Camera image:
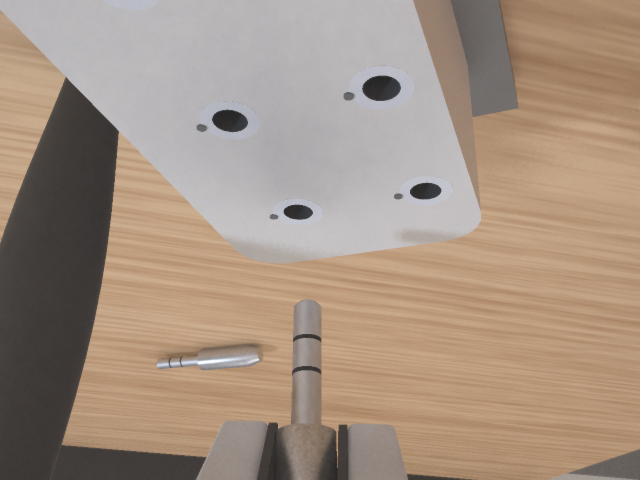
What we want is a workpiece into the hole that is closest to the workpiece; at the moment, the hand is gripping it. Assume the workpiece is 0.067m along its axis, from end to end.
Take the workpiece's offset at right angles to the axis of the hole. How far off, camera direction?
4 mm too far from the camera.

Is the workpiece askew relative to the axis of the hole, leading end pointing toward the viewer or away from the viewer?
away

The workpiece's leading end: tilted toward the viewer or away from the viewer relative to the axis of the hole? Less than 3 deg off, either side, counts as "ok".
away

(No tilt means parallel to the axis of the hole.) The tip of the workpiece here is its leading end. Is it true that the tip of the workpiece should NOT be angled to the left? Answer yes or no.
yes

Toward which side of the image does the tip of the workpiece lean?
Left

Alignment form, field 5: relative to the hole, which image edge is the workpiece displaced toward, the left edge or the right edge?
Right edge

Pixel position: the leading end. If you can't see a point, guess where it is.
(307, 304)

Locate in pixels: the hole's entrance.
(298, 212)

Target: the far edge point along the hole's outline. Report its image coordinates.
(297, 219)

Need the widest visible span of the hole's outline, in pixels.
30 px

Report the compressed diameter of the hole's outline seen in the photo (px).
15 px

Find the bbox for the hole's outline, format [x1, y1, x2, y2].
[283, 204, 312, 219]

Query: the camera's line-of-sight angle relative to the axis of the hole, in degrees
59 deg

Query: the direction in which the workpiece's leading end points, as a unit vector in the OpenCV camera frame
[0.00, -0.84, 0.54]

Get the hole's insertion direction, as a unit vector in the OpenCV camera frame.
[0.03, -0.88, 0.48]

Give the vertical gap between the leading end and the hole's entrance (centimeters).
2.2 cm

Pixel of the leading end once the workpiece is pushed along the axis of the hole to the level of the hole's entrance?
(311, 220)

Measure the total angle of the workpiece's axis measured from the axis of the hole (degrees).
4 deg
